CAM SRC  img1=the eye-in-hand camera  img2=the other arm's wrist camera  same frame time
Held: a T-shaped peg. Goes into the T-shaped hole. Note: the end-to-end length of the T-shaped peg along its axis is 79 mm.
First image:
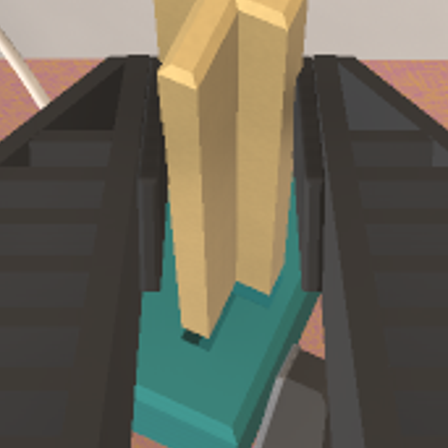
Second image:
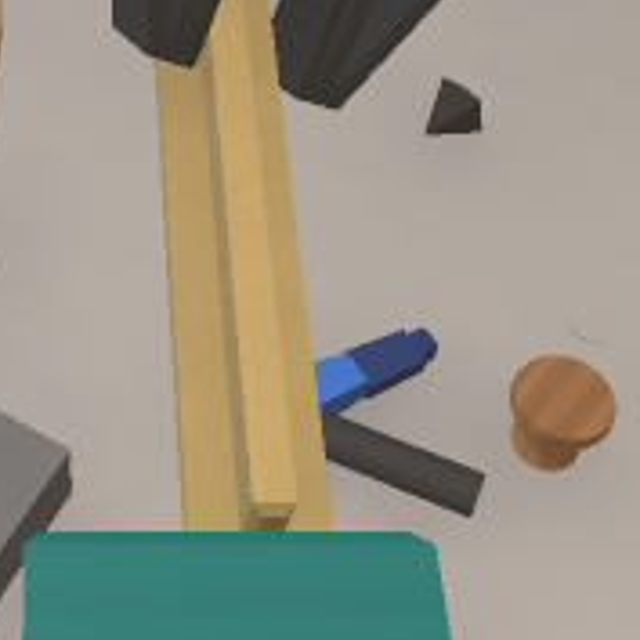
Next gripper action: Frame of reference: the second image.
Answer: It's lined up and straight, so slide it straight in.
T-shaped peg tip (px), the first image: [216, 289]
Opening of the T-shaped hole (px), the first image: [217, 300]
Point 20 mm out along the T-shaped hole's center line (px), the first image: [215, 251]
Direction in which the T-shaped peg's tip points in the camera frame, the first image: [0.00, 0.46, 0.89]
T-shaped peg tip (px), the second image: [265, 538]
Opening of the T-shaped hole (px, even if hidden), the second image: [270, 586]
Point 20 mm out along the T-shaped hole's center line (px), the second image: [250, 375]
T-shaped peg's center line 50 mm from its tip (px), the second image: [222, 87]
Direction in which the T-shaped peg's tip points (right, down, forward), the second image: [0.00, 0.83, -0.56]
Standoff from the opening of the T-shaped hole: 0.4 cm
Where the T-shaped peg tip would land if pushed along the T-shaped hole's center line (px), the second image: [270, 586]
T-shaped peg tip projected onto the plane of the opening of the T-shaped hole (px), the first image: [217, 299]
